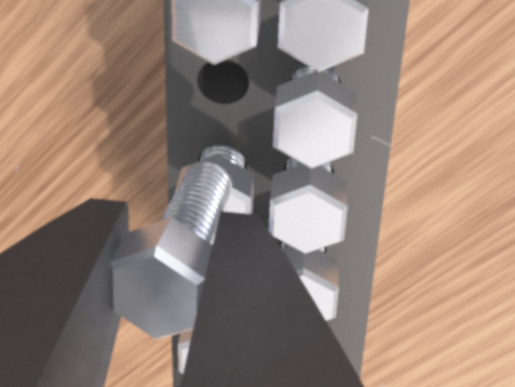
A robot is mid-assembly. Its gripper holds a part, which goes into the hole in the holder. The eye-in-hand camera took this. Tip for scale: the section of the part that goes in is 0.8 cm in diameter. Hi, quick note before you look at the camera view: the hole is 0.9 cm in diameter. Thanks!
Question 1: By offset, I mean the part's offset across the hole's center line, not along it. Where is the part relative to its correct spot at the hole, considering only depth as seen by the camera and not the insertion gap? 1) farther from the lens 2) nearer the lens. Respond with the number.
1
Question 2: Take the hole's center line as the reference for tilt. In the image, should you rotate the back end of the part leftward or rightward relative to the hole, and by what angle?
Rightward, 7.4°
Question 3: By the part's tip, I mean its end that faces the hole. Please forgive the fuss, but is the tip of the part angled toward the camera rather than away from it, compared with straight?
No
